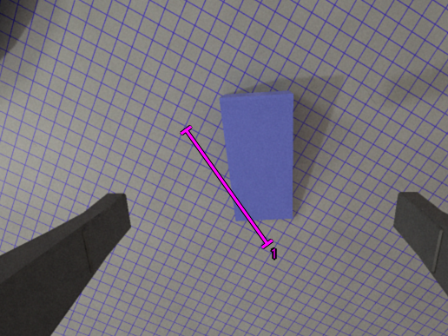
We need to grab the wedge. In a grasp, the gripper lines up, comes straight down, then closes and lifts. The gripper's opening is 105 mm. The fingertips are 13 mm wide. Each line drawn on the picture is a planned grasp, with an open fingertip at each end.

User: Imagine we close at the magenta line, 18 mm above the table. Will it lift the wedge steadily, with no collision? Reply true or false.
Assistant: false
